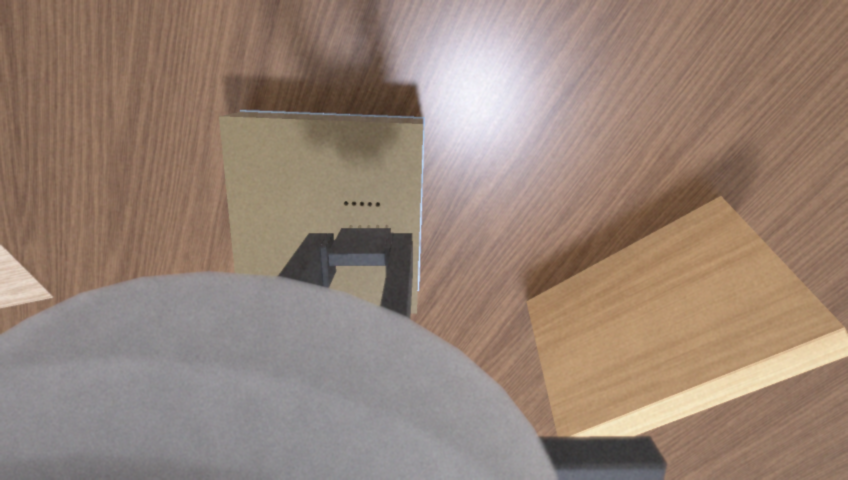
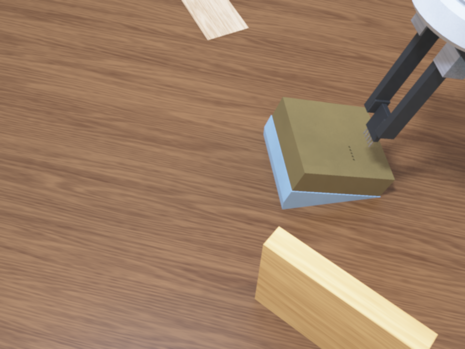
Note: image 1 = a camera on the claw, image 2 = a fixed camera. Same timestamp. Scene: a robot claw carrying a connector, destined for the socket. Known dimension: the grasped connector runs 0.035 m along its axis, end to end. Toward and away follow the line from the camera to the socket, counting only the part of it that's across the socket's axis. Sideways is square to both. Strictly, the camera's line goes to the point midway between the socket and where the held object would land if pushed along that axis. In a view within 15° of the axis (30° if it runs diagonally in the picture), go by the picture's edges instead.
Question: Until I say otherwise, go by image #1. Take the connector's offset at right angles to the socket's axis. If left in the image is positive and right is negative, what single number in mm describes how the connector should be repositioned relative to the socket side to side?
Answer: +6 mm

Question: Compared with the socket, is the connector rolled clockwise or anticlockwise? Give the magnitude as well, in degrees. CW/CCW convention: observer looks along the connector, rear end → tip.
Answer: Anticlockwise, 2°
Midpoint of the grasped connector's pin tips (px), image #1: (368, 226)
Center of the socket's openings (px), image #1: (361, 203)
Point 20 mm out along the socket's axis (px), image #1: (355, 216)
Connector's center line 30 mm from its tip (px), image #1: (358, 254)
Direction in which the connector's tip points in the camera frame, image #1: [-0.01, -0.32, 0.95]
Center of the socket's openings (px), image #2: (351, 153)
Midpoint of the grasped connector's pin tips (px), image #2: (366, 140)
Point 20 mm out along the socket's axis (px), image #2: (363, 138)
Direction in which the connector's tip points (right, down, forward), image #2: [-0.33, 0.59, 0.74]
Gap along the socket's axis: 25 mm
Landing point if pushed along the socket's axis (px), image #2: (351, 158)
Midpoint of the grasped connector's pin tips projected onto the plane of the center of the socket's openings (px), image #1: (375, 209)
